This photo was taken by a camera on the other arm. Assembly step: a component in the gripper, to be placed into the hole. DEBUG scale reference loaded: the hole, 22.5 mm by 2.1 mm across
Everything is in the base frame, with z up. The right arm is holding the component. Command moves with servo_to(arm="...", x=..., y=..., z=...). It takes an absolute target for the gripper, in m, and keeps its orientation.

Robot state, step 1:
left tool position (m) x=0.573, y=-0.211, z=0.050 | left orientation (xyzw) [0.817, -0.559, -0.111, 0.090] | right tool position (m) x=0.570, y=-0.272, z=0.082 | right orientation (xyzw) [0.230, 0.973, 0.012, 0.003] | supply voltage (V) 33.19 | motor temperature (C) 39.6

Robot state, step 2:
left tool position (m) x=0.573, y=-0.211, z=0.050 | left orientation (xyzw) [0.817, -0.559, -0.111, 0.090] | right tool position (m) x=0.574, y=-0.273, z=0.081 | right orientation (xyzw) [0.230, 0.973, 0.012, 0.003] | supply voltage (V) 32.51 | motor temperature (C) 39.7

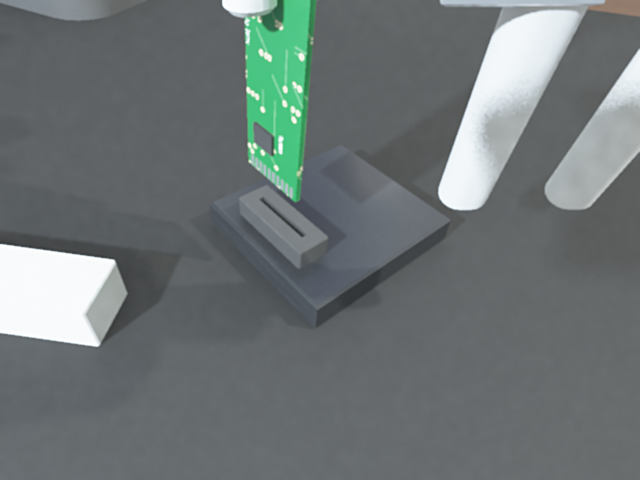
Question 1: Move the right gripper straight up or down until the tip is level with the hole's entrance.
servo_to(arm="right", x=0.574, y=-0.273, z=0.066)
